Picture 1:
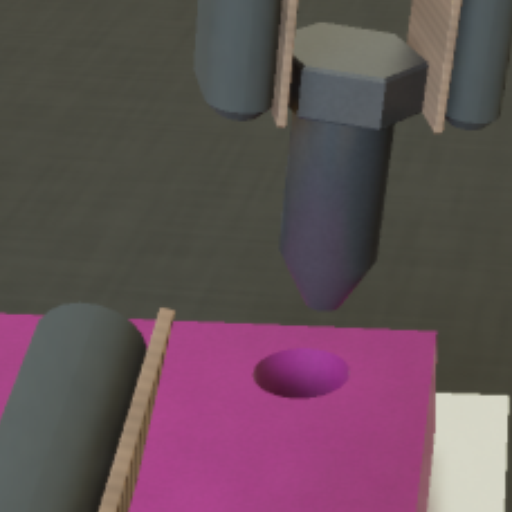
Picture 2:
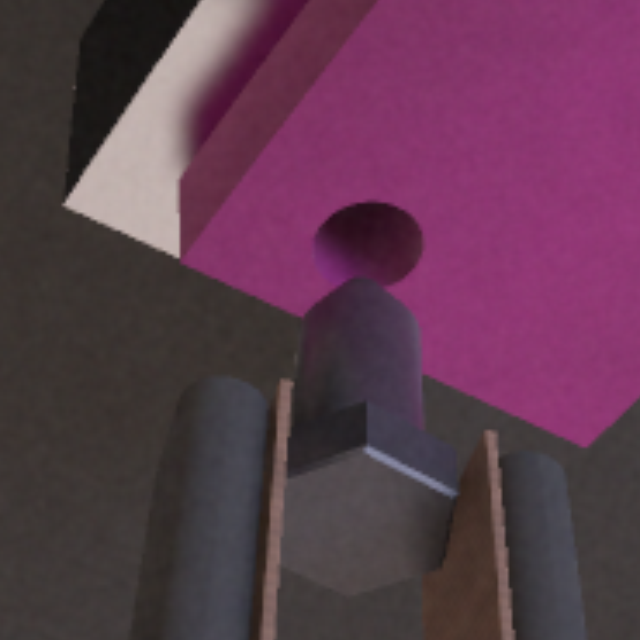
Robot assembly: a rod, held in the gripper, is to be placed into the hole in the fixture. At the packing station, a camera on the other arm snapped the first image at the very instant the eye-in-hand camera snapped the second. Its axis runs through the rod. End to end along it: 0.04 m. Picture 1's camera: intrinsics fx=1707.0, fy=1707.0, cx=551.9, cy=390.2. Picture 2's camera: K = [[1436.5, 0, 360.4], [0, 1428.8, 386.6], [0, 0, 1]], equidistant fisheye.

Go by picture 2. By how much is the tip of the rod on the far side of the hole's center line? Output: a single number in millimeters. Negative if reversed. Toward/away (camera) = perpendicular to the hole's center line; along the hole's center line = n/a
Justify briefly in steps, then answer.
Picture 2: leading end at x=360, y=294, hole at x=367, y=247
Picture 1: leading end at x=322, y=302, hole at x=301, y=372
Let g be the gap along the axis, d the offset away from picture 2's camera, and s the offset to the right in picture 2
s ≈ -2.0 mm
In picture 2 it looks 5.4 mm out along the axis: 0.61 g + 0.79 d + 0.01 s = 5.4
In picture 1 it looks 10.3 mm out along the axis: 0.85 g + 0.43 d - 0.3 s = 10.3
Solving: g = 13.0 mm, d = -3.2 mm
=> -3.2
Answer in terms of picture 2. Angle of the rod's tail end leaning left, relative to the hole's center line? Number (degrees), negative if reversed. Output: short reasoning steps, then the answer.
Leading end at x=360, y=294
30 mm back along its center line: x=357, y=463
If it were straight, that would be at x=390, y=470
The difference has a component of 31.1 px left
At about 9.45 px/mm, that's 31.1 / 9.45 = 3.3 mm
Its tail end leans asin(3.3 / 30) = 6° that way, so its leading end points right
=> 6
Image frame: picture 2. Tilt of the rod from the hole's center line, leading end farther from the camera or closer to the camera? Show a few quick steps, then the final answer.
Leading end at x=360, y=294
30 mm back along its center line: x=357, y=463
If it were straight, that would be at x=390, y=470
The difference has a component of 11.2 px closer to the camera
At about 6.49 px/mm, that's 11.2 / 6.49 = 1.7 mm
Its tail end leans asin(1.7 / 30) = 3° that way, so its leading end points farther from the camera
=> farther
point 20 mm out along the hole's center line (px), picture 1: x=297, y=256
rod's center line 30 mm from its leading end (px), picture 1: x=343, y=114
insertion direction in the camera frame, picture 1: [-0.05, 0.85, 0.53]
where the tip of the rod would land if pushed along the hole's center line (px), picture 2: x=349, y=231
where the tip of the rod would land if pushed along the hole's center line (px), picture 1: x=324, y=377
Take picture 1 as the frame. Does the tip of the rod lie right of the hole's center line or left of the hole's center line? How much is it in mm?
right, 3.5 mm
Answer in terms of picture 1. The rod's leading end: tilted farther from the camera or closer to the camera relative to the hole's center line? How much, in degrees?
closer, 1 degree
